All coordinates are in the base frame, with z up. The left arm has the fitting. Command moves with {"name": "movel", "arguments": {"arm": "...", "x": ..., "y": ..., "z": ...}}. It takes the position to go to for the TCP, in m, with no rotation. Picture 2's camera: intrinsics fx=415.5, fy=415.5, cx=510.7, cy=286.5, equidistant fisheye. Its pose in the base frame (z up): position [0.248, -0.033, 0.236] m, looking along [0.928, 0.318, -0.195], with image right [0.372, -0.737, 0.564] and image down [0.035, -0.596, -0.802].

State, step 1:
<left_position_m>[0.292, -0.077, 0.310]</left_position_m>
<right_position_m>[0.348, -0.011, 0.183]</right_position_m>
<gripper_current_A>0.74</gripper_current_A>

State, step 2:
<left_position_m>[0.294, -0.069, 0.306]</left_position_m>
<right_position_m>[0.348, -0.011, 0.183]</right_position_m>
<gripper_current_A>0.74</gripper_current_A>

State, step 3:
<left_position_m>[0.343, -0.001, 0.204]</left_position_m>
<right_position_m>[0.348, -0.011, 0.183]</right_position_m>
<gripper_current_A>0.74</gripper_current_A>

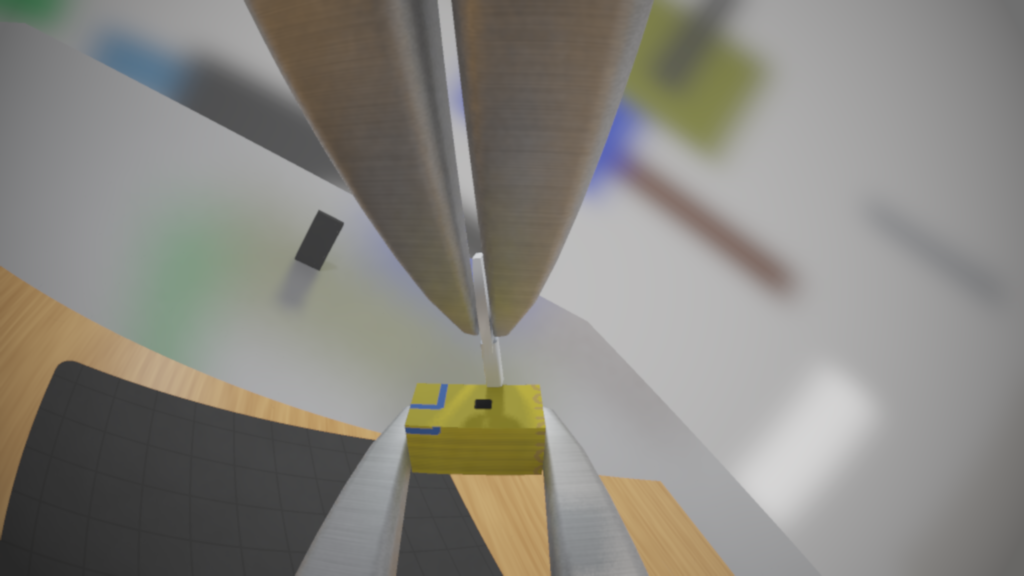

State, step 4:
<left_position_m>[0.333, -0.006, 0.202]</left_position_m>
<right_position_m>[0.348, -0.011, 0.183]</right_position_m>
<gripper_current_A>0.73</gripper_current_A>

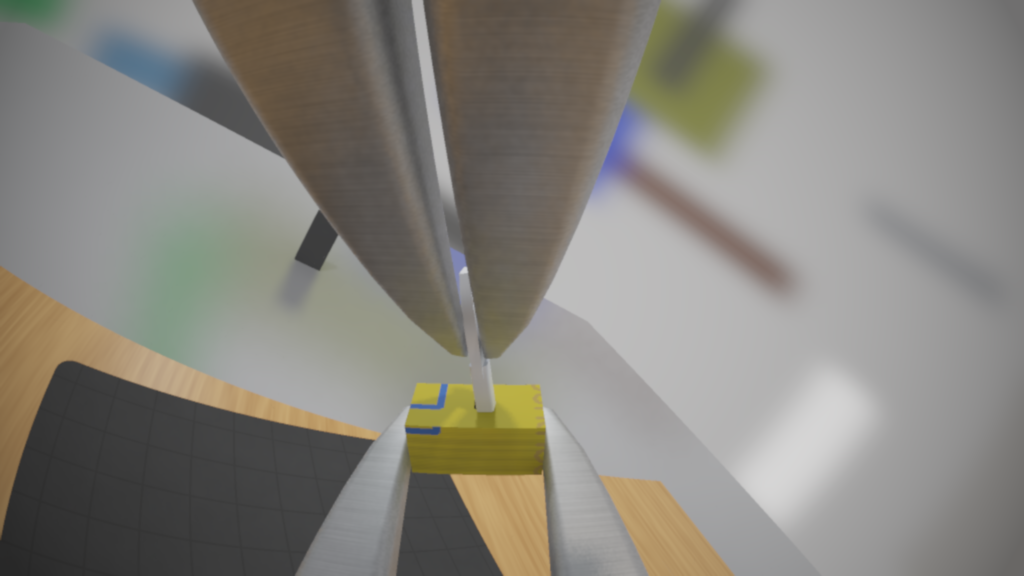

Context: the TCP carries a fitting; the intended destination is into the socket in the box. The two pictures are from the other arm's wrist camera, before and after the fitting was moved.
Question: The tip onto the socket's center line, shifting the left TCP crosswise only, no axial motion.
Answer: {"name": "movel", "arguments": {"arm": "left", "x": 0.334, "y": -0.004, "z": 0.202}}
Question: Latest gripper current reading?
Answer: 0.73 A
